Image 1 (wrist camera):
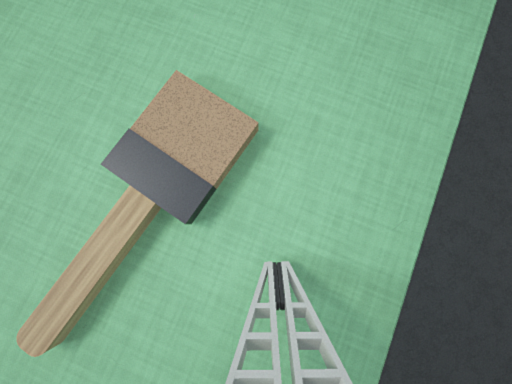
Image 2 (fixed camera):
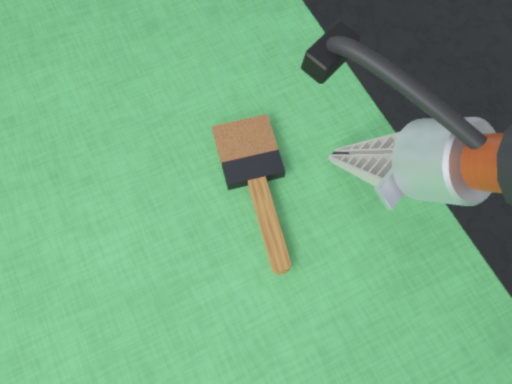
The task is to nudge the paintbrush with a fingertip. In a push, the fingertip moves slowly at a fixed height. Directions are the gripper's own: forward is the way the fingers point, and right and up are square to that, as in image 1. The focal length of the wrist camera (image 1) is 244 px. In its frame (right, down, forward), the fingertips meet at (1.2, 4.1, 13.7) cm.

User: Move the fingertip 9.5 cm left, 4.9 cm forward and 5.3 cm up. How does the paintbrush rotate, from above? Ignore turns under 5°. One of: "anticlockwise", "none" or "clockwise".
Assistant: anticlockwise

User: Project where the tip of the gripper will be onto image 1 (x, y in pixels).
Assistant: (117, 144)

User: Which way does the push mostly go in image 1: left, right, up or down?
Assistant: left

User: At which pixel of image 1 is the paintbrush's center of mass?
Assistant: (154, 186)

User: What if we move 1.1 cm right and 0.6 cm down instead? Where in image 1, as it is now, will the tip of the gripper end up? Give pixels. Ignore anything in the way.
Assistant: (295, 272)
